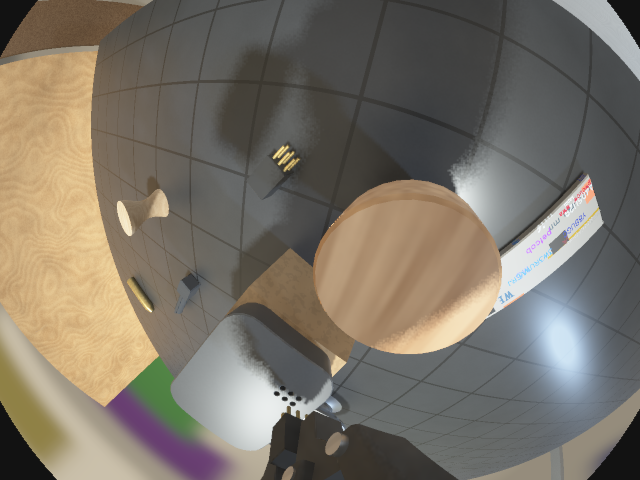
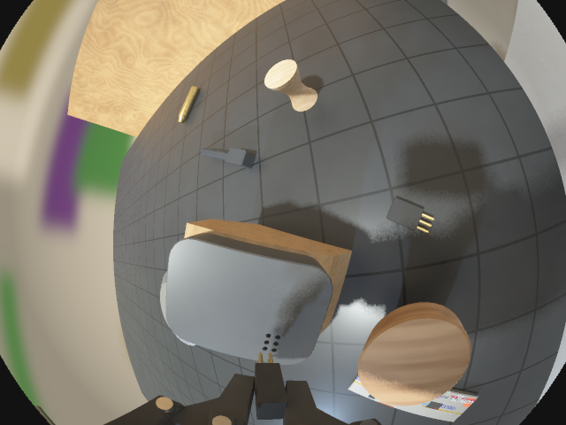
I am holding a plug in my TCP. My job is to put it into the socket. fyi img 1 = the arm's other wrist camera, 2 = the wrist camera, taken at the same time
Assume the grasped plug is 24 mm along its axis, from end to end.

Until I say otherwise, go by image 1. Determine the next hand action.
Swing the plug's tail end 4.4° left and 5.9° farther from the camera, pivoting on its tip. Roll it 6.7° clockwise, as seen from its tail end. Shift the plug 3 mm left and 4 mm closer to the camera. Then push it straight in.
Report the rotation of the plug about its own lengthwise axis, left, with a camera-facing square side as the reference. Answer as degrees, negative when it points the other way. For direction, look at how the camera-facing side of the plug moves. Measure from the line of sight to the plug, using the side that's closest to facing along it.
-32.0
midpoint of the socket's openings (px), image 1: (287, 396)
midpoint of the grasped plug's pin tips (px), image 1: (295, 414)
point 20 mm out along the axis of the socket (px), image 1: (280, 434)
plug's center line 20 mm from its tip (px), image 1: (296, 453)
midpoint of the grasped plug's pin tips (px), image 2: (264, 360)
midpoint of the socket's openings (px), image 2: (271, 343)
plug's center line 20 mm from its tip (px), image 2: (270, 401)
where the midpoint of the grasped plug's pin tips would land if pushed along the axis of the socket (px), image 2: (265, 351)
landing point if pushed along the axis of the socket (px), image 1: (296, 405)
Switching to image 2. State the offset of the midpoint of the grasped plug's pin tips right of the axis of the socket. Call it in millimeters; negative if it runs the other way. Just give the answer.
-2
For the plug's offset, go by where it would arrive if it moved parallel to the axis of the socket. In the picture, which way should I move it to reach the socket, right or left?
right
